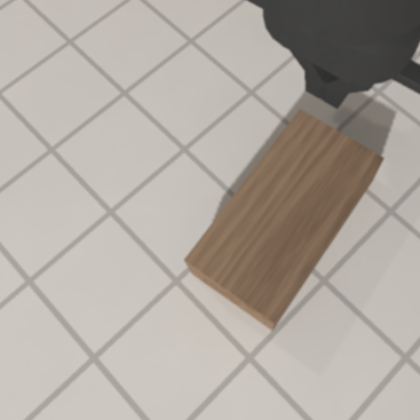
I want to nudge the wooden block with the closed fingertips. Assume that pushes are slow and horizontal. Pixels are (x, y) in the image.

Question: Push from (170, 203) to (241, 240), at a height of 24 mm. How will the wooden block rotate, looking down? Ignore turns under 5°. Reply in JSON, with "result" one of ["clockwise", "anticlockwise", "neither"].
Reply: {"result": "anticlockwise"}
